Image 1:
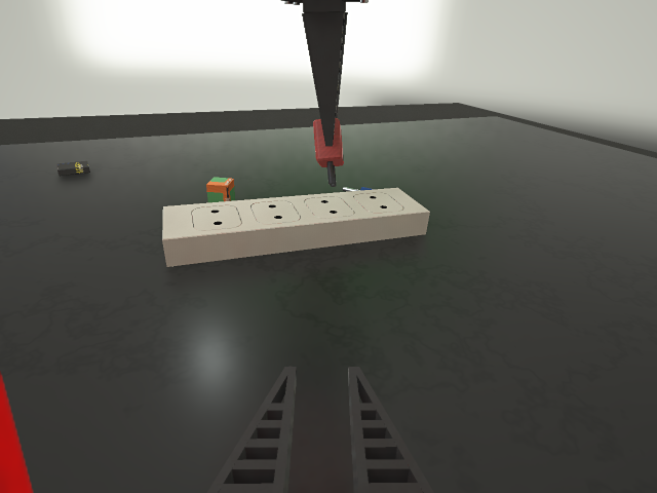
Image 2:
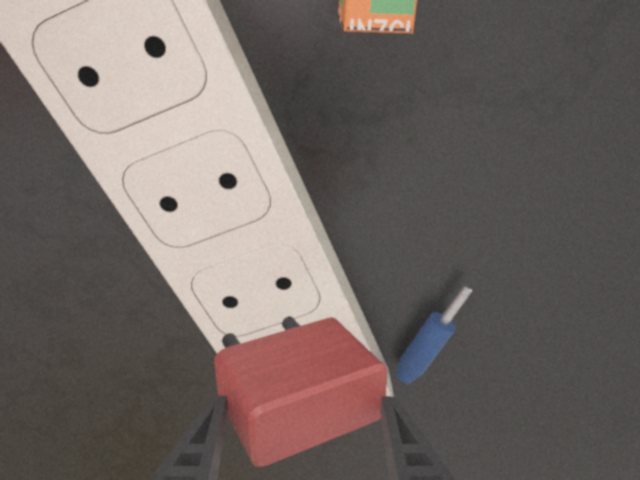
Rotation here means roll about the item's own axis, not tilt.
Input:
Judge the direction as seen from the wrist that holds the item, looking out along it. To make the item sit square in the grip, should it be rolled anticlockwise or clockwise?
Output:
clockwise
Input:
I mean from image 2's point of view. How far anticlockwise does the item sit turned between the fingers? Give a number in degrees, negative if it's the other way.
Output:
+2
